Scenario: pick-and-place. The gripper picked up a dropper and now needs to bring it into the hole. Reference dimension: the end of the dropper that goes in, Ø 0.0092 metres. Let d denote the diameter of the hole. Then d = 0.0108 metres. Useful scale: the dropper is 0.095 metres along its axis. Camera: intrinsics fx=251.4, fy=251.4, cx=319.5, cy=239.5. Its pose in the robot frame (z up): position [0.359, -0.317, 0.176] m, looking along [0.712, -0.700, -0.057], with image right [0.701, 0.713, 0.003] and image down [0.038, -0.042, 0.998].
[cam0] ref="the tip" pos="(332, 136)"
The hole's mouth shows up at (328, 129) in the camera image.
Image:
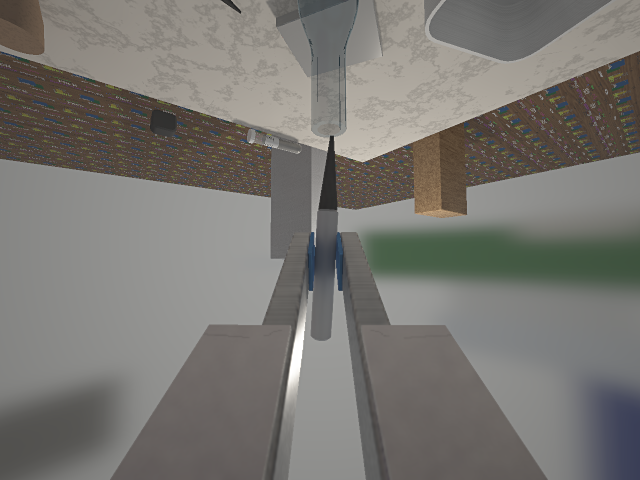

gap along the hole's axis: 3.0 mm
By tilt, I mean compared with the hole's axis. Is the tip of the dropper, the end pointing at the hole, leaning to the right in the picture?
Yes
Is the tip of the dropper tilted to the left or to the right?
The tip is tilted to the right.
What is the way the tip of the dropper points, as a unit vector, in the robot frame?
[-0.02, 0.10, -0.99]
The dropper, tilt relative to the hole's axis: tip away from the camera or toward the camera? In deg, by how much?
toward, 5 degrees
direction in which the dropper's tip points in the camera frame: [0.05, -1.00, -0.03]
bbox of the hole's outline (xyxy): [317, 123, 340, 135]
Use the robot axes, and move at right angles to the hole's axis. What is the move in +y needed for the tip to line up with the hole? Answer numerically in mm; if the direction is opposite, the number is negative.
-1.0
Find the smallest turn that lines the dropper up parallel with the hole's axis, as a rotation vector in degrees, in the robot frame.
[-6, -1, 0]
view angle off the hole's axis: 63 degrees
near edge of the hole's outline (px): (328, 123)
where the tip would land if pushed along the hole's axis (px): (331, 129)
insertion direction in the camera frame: [0.00, -1.00, 0.06]
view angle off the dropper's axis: 69 degrees
